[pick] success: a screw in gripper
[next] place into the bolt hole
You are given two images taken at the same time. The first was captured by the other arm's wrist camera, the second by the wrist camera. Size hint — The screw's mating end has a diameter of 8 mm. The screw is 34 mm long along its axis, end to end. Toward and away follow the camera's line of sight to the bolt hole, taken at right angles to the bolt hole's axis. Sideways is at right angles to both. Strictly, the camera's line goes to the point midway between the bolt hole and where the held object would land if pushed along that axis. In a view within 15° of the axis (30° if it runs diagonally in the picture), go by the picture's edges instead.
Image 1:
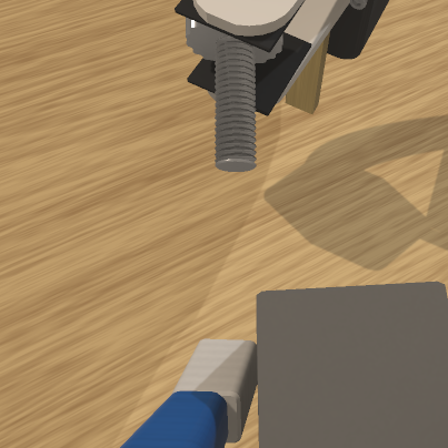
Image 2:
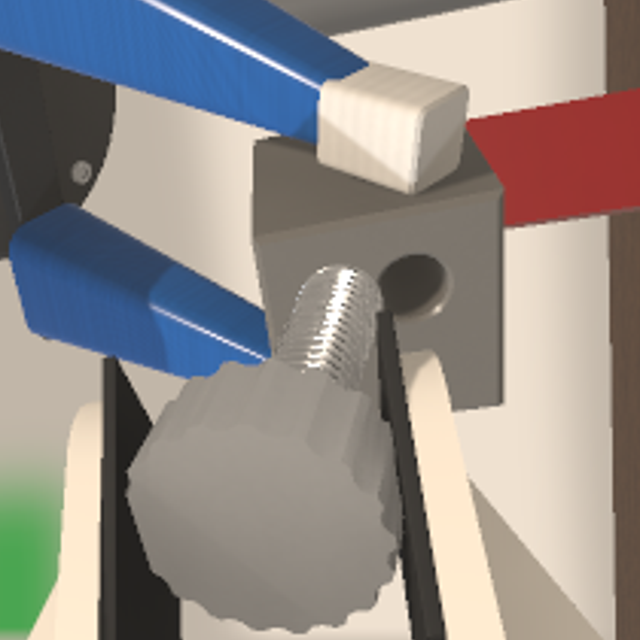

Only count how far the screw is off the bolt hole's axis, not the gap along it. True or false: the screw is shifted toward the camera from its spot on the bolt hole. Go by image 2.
True
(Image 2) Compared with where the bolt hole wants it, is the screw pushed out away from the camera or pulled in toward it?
Pulled in
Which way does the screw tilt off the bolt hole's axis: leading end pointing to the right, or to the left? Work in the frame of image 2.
right
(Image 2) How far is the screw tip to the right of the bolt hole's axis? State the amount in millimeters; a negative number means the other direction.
-8
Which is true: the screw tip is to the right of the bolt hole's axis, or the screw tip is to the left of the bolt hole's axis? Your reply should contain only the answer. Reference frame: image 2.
left
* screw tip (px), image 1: (235, 167)
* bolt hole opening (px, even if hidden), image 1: (312, 317)
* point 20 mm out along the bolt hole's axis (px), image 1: (305, 221)
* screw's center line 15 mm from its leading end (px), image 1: (235, 94)
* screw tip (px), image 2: (341, 301)
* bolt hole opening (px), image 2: (413, 288)
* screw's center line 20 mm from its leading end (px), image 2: (295, 422)
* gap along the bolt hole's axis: 28 mm
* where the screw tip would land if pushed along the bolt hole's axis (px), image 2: (325, 199)
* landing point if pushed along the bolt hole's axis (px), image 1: (236, 308)
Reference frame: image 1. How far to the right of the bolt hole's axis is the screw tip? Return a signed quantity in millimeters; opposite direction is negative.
-13
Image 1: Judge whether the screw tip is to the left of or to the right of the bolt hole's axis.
left
